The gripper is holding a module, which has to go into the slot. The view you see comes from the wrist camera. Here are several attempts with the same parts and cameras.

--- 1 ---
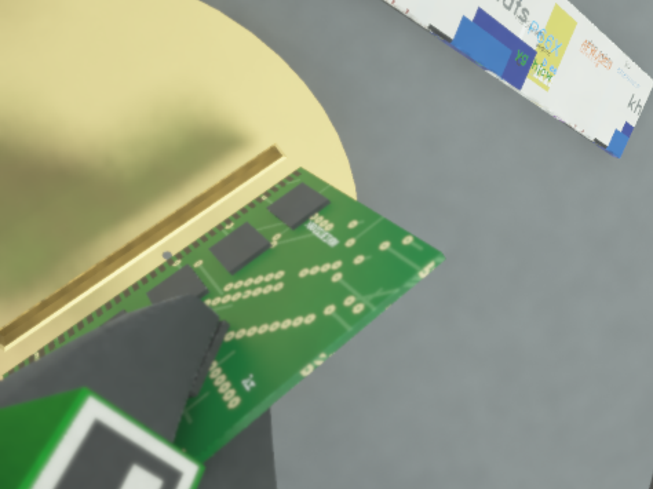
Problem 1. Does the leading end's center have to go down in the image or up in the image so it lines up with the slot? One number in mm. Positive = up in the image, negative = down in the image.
0.0

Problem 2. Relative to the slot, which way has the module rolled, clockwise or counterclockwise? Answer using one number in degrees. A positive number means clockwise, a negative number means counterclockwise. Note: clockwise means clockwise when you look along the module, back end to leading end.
0

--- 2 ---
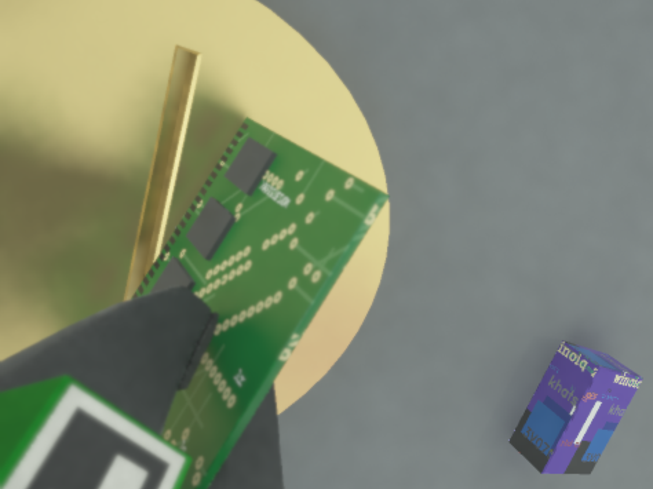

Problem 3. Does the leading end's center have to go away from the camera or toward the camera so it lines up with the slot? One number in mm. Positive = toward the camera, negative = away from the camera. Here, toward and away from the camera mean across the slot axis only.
6.7

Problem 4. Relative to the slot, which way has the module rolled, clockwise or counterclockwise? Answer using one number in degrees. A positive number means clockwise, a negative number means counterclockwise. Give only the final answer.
18

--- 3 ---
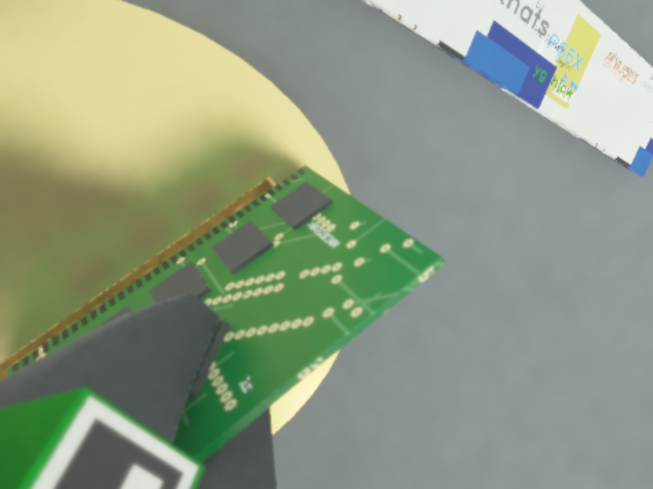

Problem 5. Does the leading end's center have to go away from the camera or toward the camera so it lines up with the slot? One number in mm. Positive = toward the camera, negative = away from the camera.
-2.7

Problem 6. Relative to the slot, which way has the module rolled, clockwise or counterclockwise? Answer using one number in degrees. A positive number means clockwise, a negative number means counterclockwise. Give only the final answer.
1

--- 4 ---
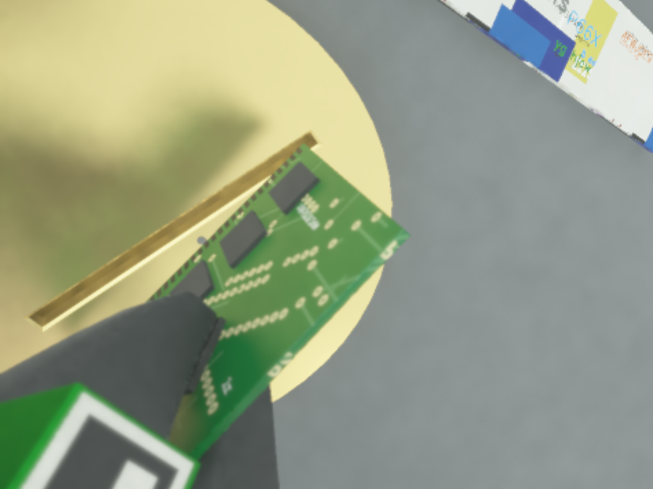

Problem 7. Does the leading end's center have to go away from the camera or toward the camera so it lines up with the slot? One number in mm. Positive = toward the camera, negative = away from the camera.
3.3

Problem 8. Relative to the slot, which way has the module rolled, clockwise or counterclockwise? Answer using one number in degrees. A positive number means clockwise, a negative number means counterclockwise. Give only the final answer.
-12

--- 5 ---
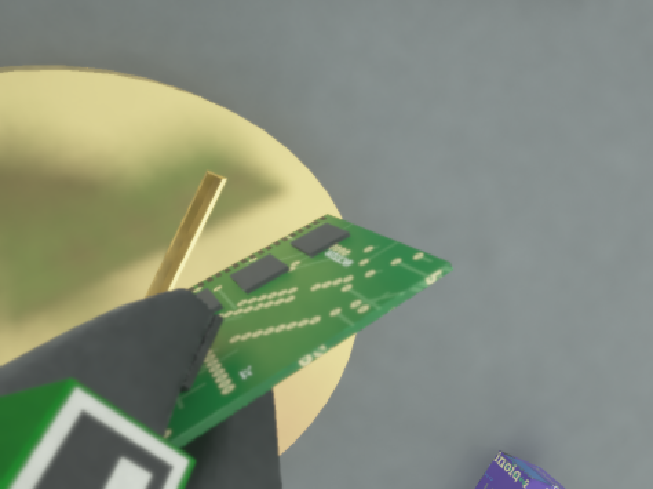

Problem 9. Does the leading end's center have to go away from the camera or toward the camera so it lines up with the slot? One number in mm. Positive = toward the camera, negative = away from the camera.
-7.0

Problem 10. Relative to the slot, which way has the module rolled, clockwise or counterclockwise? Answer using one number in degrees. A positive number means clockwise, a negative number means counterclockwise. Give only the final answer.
37

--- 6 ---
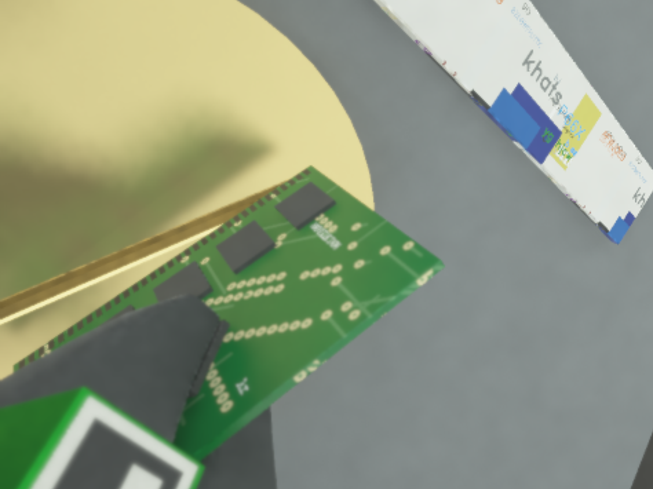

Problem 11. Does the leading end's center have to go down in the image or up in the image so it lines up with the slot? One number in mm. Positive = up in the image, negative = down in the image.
0.8

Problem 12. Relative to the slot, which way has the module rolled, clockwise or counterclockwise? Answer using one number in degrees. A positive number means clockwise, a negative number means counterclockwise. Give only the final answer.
-13

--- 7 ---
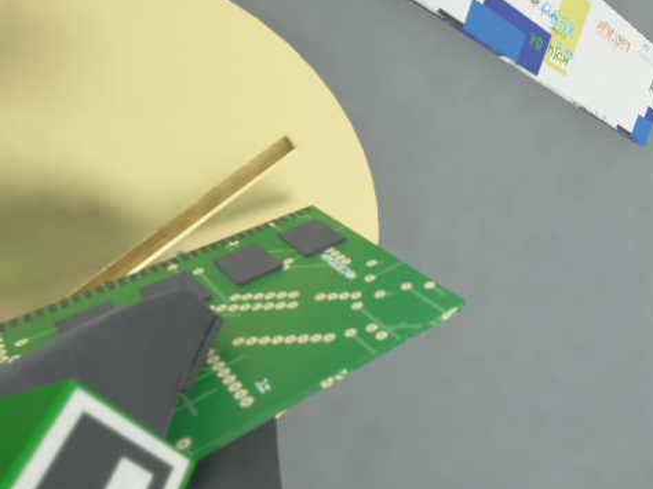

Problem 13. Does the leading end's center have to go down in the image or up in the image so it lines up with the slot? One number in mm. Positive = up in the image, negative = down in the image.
3.5

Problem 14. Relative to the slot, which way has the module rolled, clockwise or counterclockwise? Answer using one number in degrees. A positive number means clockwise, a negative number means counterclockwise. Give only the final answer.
19
